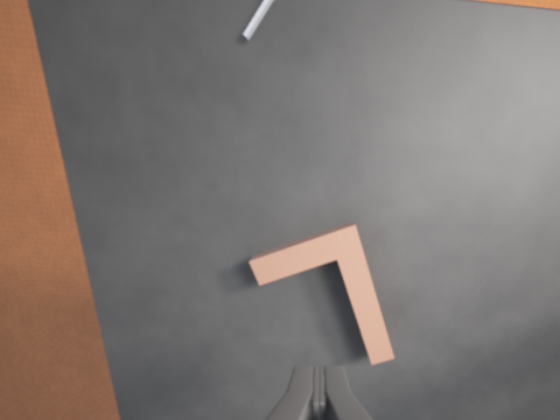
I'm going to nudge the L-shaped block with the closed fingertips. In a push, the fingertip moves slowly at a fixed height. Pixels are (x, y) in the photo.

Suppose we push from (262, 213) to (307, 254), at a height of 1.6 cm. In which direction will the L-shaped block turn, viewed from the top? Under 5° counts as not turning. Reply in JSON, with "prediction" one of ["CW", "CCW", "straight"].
{"prediction": "straight"}
